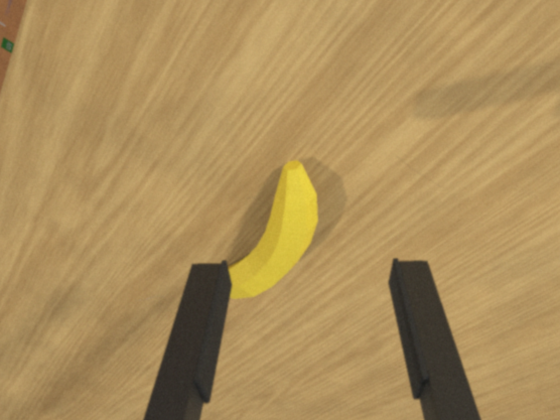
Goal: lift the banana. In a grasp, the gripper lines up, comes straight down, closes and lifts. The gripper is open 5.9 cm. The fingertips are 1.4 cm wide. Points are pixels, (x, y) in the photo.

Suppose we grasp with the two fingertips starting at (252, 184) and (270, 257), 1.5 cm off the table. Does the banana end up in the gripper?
No.
